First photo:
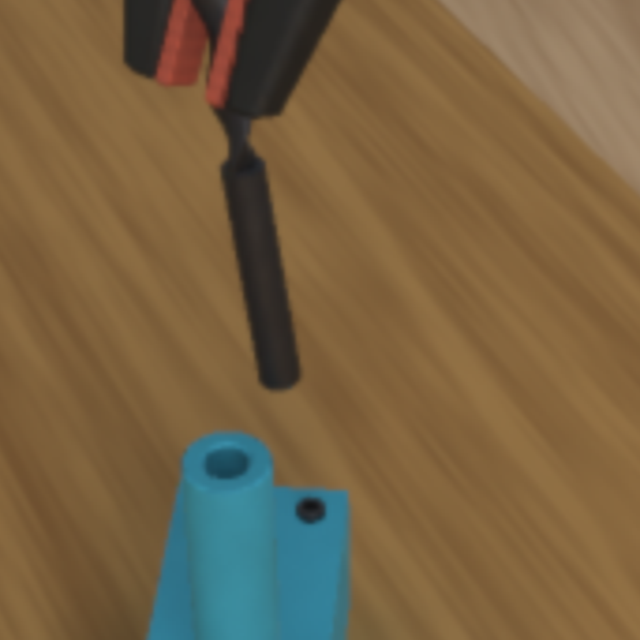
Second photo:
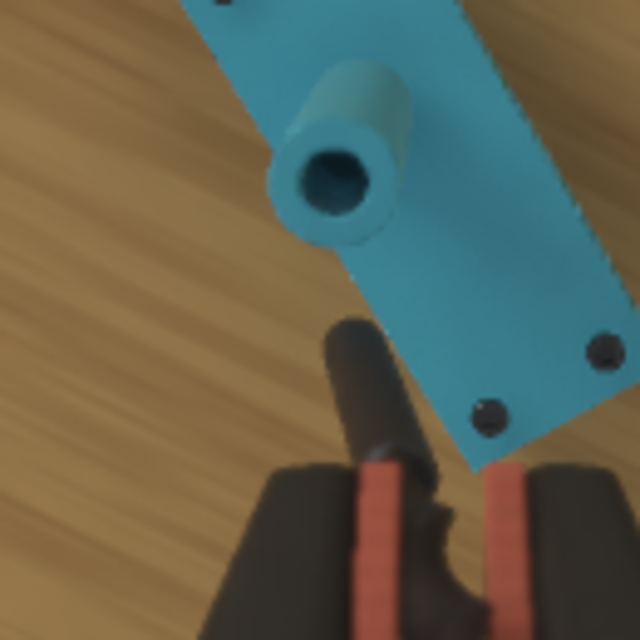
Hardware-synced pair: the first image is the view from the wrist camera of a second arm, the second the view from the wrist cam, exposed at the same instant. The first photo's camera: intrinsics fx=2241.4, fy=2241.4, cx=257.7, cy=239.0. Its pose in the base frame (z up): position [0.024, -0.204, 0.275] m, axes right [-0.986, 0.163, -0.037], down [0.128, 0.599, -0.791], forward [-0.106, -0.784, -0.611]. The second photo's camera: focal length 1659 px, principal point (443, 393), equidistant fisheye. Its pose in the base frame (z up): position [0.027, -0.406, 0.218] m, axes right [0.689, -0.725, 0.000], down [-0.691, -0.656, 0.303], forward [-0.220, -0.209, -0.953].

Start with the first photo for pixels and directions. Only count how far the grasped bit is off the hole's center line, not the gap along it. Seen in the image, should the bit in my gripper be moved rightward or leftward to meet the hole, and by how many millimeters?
Leftward, 7.8 mm
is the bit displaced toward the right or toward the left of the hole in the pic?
toward the right
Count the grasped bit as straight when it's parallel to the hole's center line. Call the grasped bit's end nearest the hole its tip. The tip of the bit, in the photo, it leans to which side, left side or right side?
right
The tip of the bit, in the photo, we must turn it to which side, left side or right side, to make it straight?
left
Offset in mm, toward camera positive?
-12.2 mm
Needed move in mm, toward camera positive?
12.2 mm
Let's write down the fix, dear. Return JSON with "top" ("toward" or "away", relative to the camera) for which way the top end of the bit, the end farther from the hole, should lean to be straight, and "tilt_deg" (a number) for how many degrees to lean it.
{"top": "toward", "tilt_deg": 5}
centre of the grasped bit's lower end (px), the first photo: (281, 381)
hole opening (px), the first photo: (226, 460)
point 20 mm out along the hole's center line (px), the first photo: (219, 343)
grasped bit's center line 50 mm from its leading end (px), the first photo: (222, 53)
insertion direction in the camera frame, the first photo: [0.04, 0.79, 0.61]
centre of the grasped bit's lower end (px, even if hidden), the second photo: (353, 346)
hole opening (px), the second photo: (334, 183)
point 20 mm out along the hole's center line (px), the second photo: (318, 230)
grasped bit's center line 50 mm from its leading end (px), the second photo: (430, 572)
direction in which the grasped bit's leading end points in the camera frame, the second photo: [-0.14, -0.30, 0.94]
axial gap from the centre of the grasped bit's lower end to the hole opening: 2.6 mm
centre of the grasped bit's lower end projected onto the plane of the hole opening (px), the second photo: (355, 339)
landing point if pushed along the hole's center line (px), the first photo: (281, 395)
